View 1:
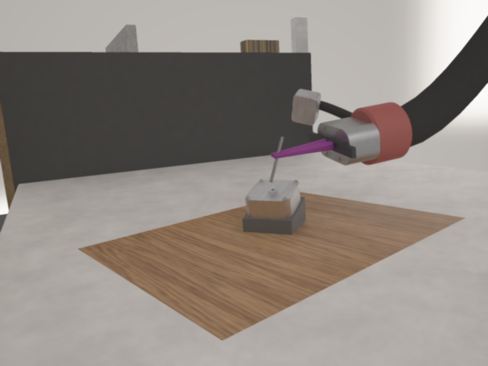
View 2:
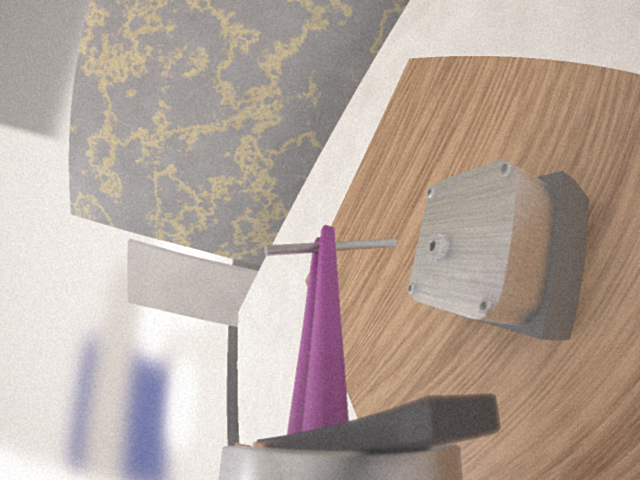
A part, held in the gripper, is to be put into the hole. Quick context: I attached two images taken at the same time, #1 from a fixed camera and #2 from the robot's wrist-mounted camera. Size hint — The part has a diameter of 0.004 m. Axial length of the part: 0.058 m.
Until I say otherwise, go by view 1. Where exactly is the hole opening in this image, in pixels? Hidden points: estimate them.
(272, 189)

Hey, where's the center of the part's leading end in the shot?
(270, 182)

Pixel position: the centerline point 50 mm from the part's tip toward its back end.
(280, 143)

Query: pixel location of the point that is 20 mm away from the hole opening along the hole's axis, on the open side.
(270, 175)

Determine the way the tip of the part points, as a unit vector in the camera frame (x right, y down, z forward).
[-0.22, 0.94, 0.26]

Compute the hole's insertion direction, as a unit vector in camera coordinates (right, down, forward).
[0.14, 0.92, 0.38]

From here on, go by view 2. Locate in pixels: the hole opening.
(432, 245)

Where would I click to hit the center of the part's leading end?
(394, 242)

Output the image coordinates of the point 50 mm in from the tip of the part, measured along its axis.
(287, 249)

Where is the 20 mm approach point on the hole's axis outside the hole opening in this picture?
(392, 234)

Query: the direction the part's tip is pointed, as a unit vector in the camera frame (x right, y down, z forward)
[0.90, -0.04, 0.42]

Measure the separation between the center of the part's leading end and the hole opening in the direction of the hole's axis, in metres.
0.0146 m

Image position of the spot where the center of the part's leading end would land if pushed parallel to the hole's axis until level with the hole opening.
(421, 249)

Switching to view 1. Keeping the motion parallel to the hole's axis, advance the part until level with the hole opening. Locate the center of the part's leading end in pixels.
(272, 192)

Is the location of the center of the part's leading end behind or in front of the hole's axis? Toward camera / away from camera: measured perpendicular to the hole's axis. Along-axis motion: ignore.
in front

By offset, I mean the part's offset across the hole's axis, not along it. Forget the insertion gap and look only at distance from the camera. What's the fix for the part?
Move it away from the camera.

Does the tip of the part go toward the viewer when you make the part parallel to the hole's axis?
no

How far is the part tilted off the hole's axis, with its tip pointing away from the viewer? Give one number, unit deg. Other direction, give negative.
-7

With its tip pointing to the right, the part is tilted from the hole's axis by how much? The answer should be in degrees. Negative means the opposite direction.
-21

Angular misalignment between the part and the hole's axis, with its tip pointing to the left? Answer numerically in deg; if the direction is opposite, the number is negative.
21

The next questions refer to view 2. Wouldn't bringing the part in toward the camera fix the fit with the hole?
Yes

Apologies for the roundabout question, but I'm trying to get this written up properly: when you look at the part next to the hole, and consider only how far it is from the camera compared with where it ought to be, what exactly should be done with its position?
Move it closer to the camera
